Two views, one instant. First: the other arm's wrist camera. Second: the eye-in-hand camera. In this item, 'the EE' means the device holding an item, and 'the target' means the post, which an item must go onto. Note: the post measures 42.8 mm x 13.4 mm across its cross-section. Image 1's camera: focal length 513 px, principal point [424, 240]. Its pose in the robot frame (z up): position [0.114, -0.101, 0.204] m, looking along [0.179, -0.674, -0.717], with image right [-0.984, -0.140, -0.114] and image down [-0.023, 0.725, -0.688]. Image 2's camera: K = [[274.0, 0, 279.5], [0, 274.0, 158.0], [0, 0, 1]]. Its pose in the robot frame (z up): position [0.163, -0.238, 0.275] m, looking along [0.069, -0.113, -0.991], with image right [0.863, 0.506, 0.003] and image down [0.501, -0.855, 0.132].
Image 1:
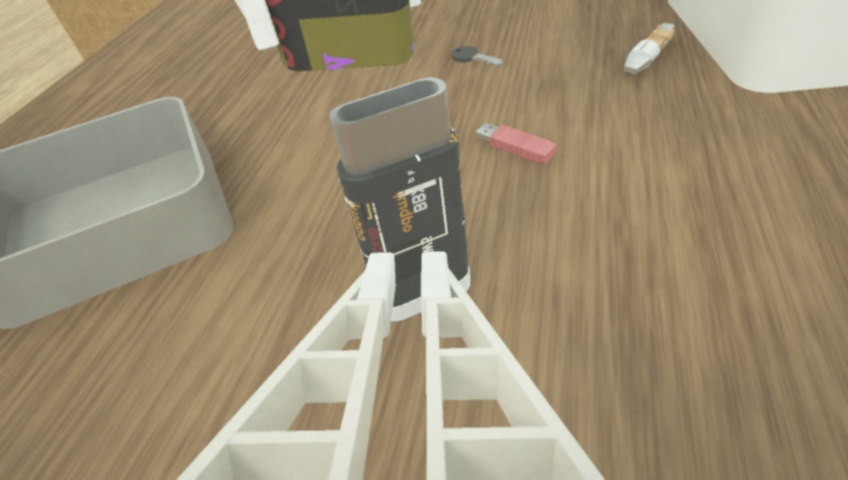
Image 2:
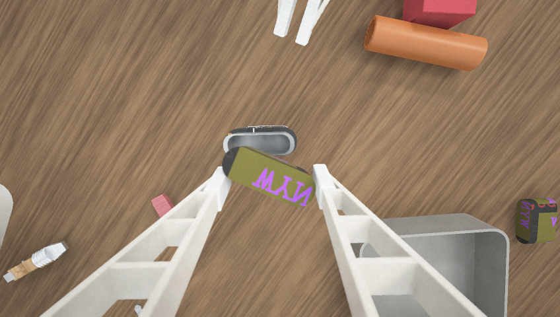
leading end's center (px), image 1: [348, 55]
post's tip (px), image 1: [388, 100]
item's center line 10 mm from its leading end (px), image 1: [342, 28]
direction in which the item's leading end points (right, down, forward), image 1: [0.08, 0.64, 0.76]
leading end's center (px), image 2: [271, 171]
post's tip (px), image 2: [258, 144]
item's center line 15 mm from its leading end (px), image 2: [270, 174]
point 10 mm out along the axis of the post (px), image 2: [257, 146]
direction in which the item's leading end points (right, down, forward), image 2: [0.01, -0.06, 1.00]
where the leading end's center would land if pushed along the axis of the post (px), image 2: [271, 167]
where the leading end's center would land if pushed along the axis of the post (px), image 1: [356, 89]

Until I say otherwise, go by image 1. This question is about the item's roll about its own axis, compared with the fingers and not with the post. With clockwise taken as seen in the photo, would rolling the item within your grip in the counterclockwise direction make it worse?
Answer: No

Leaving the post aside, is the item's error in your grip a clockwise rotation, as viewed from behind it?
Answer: Yes

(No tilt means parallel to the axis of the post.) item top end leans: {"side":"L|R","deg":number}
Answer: {"side":"R","deg":2}

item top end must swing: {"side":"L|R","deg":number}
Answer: {"side":"L","deg":2}

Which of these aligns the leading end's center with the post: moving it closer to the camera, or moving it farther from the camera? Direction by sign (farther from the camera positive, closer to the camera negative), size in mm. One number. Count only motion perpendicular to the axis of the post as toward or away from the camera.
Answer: -11.9

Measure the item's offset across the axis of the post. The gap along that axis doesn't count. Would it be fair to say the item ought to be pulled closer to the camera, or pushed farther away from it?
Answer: pulled

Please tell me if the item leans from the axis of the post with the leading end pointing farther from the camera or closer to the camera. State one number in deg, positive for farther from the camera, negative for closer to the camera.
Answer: +4

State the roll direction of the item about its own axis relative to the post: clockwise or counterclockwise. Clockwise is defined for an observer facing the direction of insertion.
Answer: clockwise

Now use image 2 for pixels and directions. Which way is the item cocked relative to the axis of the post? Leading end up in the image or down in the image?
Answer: down
